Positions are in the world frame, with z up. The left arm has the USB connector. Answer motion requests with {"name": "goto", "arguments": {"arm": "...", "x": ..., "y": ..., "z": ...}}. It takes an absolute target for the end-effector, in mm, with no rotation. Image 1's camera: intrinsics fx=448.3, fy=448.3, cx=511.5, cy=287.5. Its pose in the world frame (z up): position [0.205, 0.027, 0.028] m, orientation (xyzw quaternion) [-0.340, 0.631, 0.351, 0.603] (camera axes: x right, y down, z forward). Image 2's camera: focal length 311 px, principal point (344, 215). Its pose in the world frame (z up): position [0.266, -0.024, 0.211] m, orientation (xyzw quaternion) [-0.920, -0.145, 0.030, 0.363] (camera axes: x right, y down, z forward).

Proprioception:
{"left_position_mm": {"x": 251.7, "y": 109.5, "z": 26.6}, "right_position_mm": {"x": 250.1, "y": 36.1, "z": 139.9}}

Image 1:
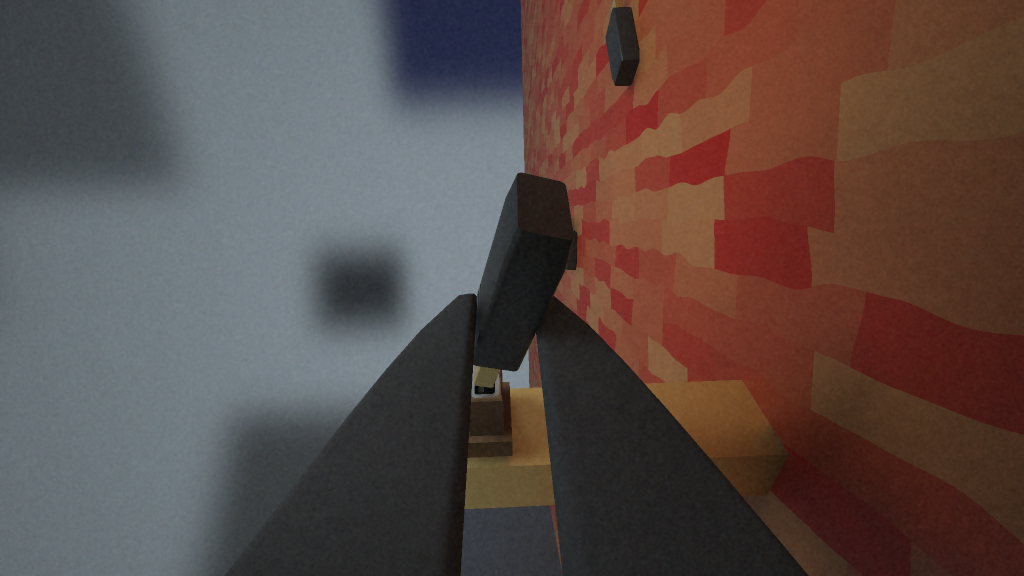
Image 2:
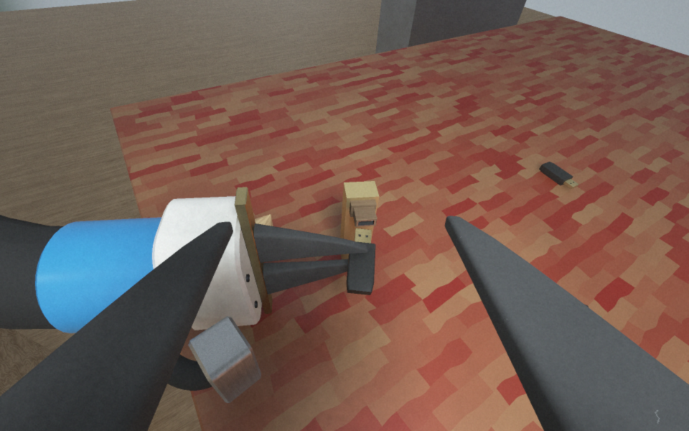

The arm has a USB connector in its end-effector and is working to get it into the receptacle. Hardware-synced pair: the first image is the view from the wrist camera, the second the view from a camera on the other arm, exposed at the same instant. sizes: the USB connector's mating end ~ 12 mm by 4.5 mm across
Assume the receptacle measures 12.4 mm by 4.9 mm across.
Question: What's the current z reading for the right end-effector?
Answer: 139.9 mm
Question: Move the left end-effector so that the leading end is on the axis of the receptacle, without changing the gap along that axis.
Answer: {"name": "goto", "arguments": {"arm": "left", "x": 254.7, "y": 110.9, "z": 26.7}}
